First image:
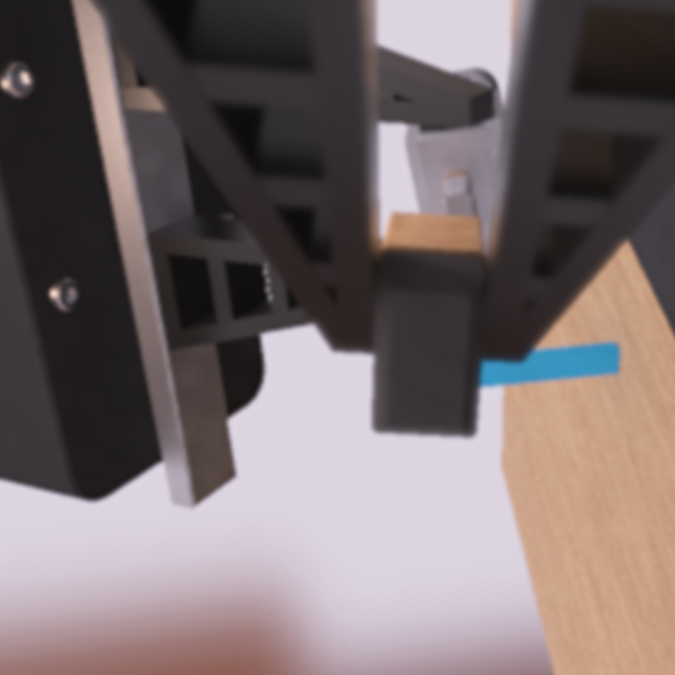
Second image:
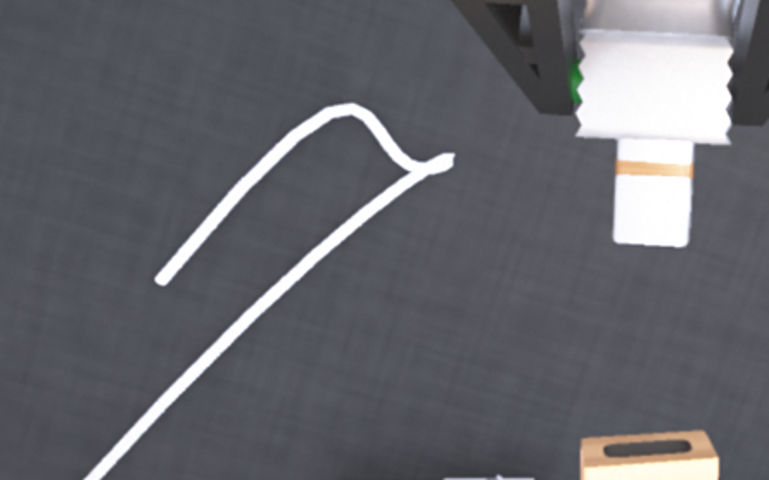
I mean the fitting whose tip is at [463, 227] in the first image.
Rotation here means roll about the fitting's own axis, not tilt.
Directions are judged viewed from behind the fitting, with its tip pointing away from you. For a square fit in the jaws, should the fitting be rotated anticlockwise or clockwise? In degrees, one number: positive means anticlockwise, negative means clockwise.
8
